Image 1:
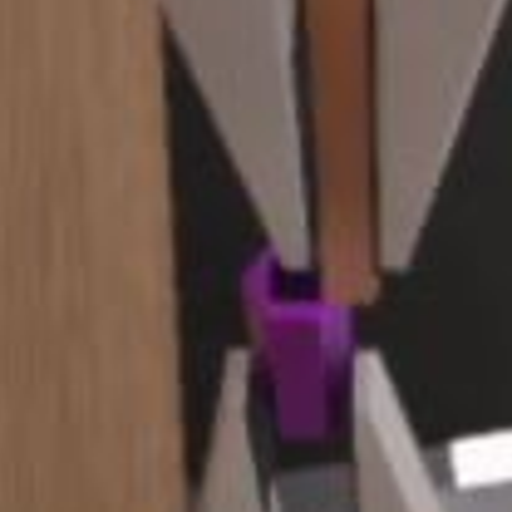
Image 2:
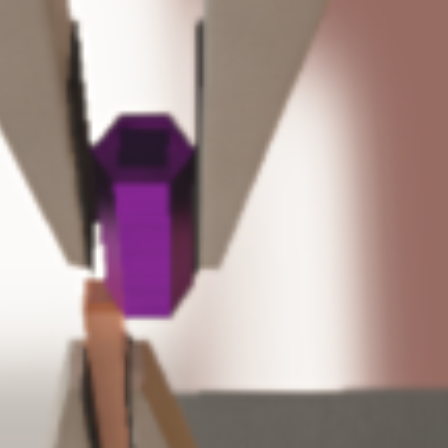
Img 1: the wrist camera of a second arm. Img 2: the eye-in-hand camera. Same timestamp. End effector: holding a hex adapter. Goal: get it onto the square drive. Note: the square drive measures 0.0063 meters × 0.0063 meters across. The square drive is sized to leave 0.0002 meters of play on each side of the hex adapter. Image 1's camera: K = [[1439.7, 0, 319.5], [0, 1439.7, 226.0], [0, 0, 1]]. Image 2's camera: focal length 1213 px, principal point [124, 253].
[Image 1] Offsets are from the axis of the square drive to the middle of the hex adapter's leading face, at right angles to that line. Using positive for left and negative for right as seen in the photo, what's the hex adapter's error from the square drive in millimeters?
+7 mm
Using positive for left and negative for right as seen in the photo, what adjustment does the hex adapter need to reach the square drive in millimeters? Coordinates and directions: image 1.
-7 mm
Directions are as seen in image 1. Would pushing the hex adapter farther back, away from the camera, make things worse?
Yes
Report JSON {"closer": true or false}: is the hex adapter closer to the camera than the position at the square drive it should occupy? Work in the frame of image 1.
{"closer": false}
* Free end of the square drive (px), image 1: [351, 285]
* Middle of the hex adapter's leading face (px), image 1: [294, 279]
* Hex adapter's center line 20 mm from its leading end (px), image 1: [302, 354]
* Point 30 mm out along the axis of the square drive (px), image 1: [356, 393]
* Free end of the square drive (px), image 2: [101, 291]
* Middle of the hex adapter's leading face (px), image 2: [149, 286]
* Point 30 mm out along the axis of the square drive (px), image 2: [89, 175]
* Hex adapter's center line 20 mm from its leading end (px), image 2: [146, 212]
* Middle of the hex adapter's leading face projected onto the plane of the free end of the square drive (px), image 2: [149, 286]
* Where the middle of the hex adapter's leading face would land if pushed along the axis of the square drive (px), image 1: [294, 278]
